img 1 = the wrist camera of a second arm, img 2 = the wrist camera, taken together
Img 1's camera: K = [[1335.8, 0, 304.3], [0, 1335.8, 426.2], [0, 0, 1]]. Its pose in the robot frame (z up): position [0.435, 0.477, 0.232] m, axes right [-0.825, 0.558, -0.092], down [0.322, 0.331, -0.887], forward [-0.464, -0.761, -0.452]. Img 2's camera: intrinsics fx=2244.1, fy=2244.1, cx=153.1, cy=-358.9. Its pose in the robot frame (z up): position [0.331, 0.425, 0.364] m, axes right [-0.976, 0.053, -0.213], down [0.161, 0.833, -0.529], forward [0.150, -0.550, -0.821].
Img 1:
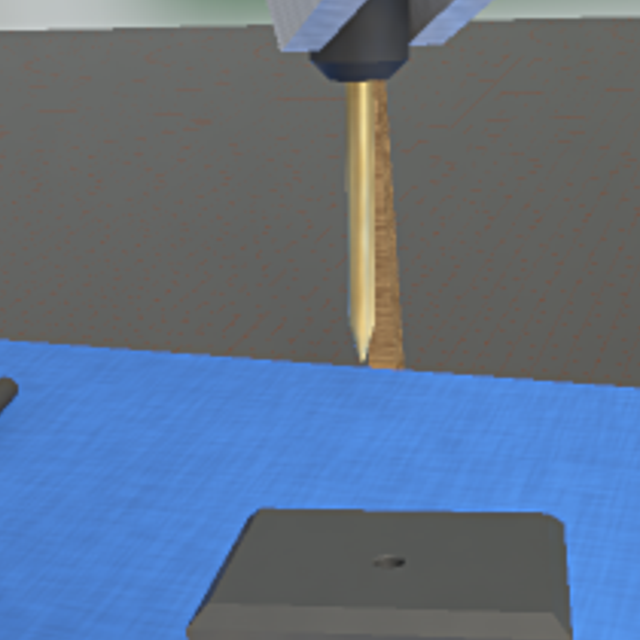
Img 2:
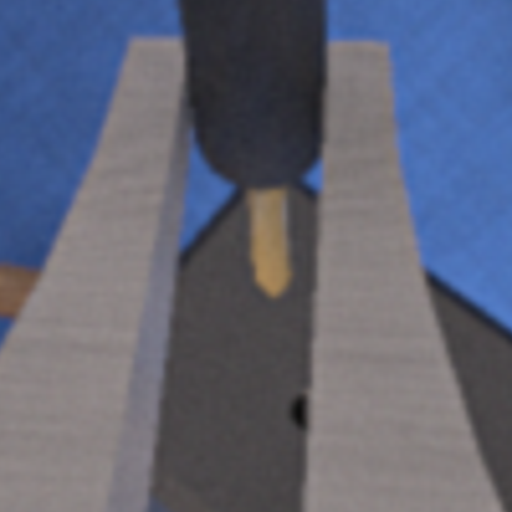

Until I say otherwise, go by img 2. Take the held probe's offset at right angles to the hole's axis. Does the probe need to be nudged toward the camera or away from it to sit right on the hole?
Toward it
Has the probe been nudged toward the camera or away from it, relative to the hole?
Away from it
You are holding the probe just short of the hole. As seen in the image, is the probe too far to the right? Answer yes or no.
No
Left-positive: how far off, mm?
2.3 mm
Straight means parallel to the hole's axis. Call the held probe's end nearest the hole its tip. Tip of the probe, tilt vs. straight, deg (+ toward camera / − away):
-2°
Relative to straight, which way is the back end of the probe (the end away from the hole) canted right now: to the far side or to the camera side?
Camera side
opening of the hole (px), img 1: [388, 561]
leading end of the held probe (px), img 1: [362, 361]
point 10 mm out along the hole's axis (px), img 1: [386, 480]
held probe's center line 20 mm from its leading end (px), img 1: [360, 178]
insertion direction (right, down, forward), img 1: [0.04, 0.96, 0.29]
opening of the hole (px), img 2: [309, 409]
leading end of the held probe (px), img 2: [274, 295]
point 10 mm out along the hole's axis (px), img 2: [306, 367]
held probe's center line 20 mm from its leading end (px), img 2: [267, 196]
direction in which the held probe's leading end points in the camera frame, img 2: [0.07, 0.62, 0.78]
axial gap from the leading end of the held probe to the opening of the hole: 24.2 mm
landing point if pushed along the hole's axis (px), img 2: [284, 402]
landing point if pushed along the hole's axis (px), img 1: [368, 564]
